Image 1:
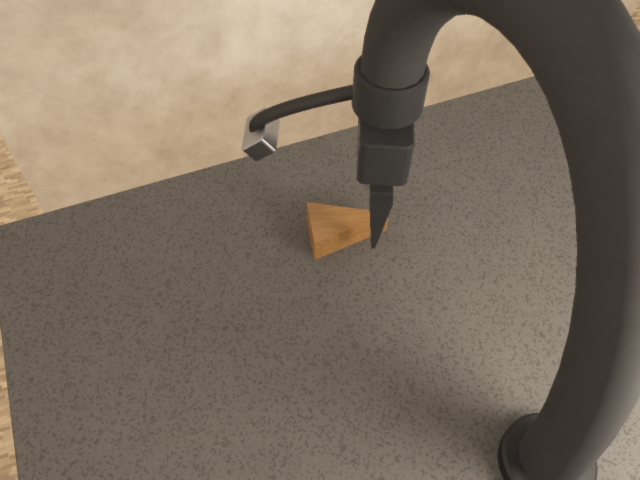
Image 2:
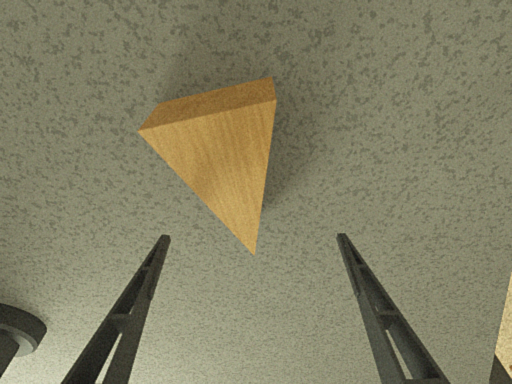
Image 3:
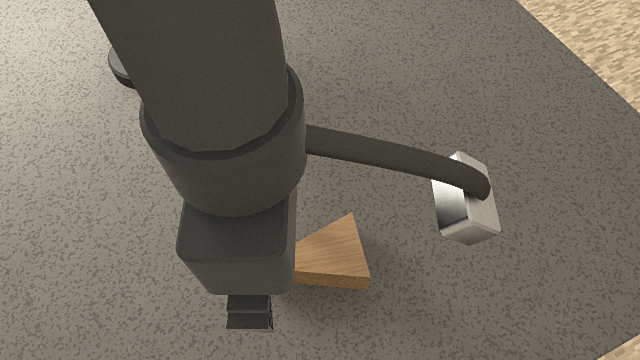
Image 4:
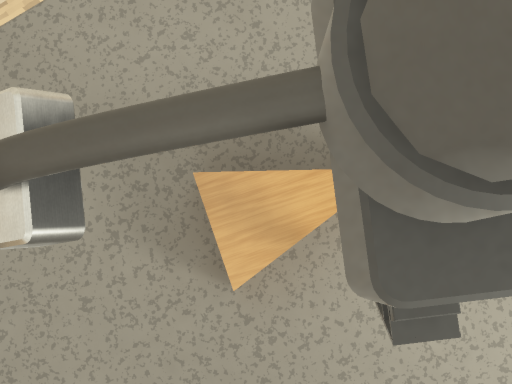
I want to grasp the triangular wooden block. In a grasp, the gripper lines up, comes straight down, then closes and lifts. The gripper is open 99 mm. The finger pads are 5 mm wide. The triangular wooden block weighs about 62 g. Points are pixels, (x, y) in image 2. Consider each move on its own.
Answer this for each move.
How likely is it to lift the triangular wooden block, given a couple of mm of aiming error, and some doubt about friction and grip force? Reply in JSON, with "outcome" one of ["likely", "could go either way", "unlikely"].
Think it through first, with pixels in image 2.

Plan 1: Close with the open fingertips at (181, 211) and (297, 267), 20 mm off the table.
Way in: clear.
Between the pads: nothing. They close 5 mm to the side of it.
Answer: {"outcome": "unlikely"}

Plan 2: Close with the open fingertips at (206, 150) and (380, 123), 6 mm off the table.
Way in: a finger hits the triangular wooden block at (194, 175).
Answer: {"outcome": "unlikely"}
